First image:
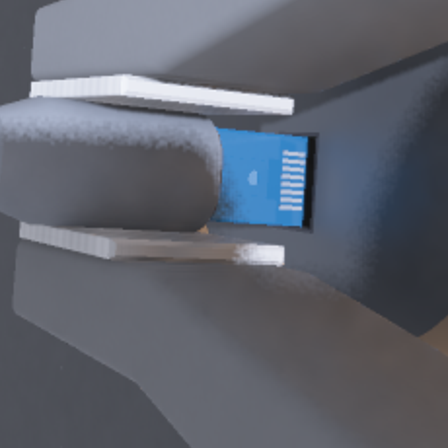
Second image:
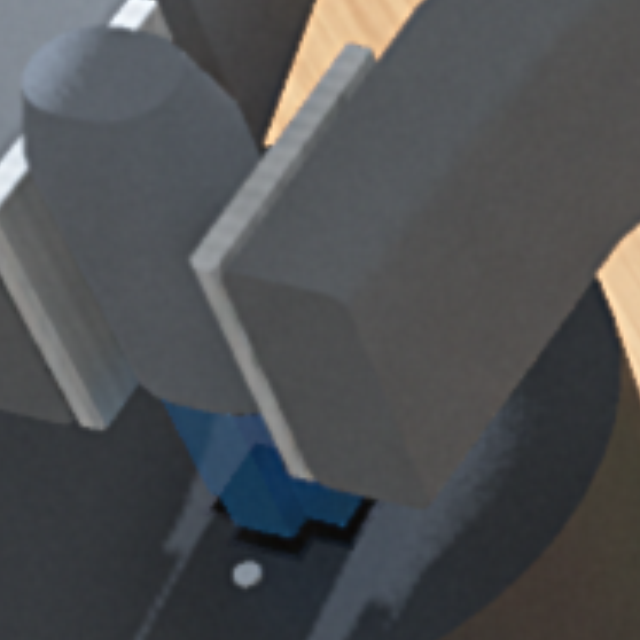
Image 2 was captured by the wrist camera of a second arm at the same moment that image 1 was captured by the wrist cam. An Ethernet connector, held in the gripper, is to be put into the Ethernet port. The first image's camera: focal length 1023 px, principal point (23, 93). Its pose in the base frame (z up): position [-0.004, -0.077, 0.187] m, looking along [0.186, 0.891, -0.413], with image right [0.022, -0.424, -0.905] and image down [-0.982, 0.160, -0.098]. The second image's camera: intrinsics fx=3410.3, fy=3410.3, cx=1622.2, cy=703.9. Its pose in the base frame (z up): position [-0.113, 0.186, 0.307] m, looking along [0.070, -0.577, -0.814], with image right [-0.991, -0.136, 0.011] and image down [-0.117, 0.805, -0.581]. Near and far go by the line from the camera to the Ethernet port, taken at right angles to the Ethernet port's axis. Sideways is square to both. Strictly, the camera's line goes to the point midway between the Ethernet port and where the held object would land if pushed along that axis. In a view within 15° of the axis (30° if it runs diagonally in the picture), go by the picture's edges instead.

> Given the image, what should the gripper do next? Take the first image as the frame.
It's lined up and straight, so guide it straight in.
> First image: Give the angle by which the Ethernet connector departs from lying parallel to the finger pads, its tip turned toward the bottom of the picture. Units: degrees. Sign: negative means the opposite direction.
0.1
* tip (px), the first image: (289, 180)
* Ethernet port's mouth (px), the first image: (295, 181)
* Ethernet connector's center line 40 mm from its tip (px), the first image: (16, 158)
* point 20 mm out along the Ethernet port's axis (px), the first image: (168, 171)
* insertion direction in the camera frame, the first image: [0.91, 0.10, 0.41]
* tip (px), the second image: (298, 480)
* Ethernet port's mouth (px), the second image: (302, 493)
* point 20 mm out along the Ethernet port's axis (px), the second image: (220, 322)
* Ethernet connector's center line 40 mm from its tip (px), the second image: (122, 113)
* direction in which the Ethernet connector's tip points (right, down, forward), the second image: [-0.01, 0.58, 0.81]
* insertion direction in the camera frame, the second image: [-0.01, 0.58, 0.81]
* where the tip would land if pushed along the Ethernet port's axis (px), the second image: (303, 490)
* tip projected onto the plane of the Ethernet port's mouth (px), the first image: (296, 181)
